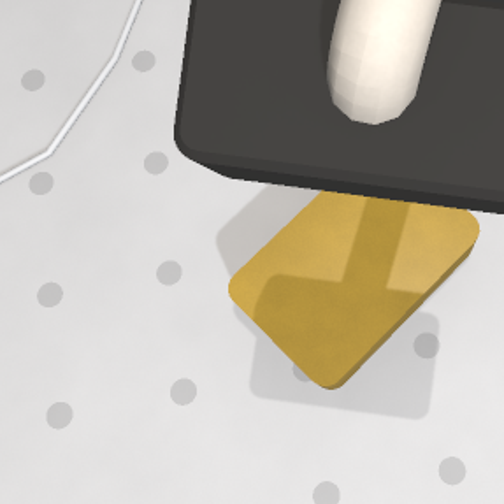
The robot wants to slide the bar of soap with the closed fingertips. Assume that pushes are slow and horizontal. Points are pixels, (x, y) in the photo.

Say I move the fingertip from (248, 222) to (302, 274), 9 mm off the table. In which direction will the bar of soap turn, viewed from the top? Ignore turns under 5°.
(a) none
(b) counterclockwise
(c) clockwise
b
